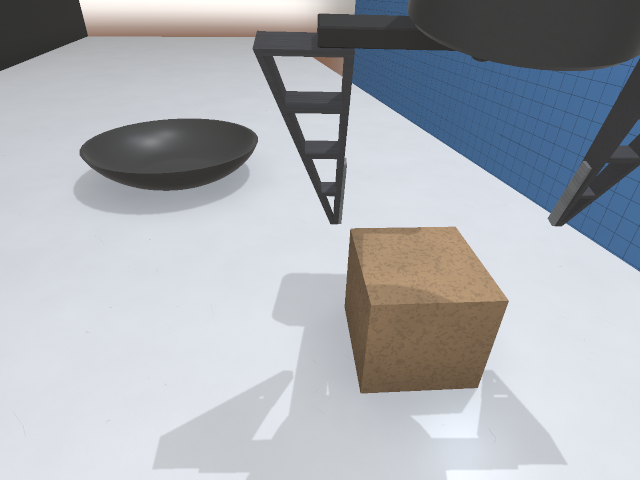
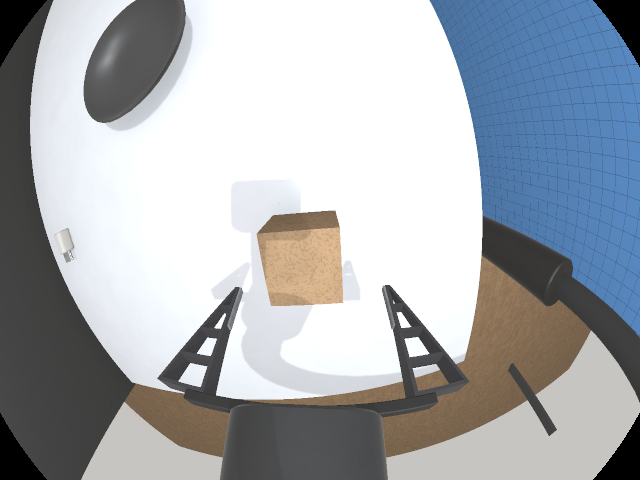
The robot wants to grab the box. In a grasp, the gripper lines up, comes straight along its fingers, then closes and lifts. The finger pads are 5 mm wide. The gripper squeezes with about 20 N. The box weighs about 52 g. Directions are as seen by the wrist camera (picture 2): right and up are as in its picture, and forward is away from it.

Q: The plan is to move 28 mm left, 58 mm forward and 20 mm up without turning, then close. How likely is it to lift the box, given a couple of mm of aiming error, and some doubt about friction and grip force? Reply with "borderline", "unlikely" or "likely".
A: unlikely
